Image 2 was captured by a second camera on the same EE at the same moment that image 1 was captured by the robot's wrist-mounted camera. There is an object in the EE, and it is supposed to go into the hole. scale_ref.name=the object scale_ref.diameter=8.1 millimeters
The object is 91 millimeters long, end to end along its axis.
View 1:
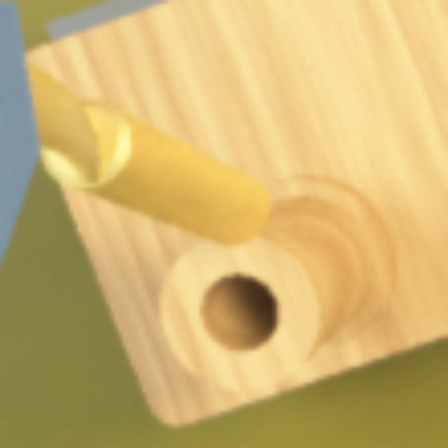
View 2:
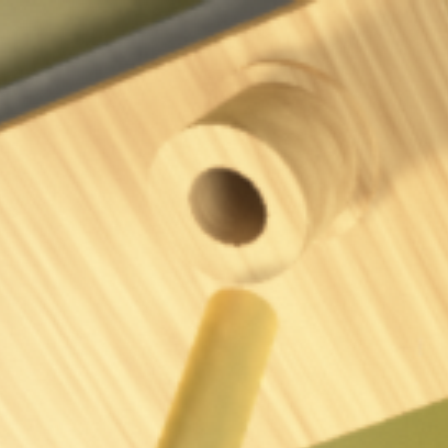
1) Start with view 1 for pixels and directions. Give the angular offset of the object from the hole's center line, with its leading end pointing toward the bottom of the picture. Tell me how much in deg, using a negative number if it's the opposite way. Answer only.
+19
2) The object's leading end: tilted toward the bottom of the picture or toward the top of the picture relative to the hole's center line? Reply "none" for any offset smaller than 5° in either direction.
Down
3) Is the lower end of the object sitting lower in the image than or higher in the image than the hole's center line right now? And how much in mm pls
Higher, 11.7 mm
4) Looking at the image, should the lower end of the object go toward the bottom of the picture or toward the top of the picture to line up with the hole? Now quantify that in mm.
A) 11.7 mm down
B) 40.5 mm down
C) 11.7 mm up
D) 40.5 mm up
A
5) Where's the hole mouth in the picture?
(240, 312)
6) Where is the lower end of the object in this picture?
(235, 211)
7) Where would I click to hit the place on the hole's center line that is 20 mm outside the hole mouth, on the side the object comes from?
(174, 359)
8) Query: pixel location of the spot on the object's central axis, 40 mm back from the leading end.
(86, 143)
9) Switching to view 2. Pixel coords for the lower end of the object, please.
(244, 311)
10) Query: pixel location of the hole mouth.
(228, 207)
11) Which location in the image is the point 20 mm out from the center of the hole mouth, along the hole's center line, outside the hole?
(167, 258)
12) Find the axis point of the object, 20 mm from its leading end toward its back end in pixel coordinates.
(206, 426)
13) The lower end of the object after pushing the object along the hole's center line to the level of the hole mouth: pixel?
(247, 308)
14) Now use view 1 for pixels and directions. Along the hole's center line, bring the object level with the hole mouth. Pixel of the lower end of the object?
(239, 208)
